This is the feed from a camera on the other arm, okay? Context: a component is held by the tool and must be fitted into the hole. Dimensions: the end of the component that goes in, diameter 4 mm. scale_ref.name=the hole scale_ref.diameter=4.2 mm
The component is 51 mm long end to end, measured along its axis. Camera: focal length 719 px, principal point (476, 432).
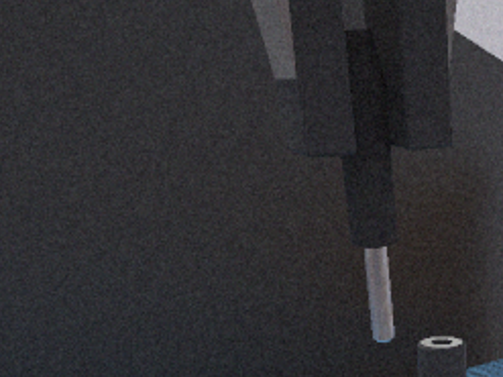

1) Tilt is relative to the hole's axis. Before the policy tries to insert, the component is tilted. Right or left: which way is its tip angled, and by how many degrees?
Right, 2 degrees
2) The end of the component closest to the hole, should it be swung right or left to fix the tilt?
It should be swung left.
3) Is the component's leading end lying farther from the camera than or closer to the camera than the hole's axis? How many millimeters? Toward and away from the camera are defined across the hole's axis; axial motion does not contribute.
1.8 mm farther
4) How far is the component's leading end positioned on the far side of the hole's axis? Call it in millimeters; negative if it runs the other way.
+1.8
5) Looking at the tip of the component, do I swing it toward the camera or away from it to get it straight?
Toward
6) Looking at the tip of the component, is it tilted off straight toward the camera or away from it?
Away
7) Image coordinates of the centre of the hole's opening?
(441, 342)
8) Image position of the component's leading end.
(384, 339)
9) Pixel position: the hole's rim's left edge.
(430, 342)
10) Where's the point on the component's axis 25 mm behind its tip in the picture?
(370, 201)
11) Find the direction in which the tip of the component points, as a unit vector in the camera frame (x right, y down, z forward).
[0.03, 0.89, 0.46]
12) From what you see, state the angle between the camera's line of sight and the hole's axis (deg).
76
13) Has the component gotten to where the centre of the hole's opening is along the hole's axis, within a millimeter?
Yes
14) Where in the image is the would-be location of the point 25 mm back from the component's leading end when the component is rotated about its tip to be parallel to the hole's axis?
(377, 199)
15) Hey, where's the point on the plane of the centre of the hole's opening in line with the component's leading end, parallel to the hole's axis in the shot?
(384, 341)
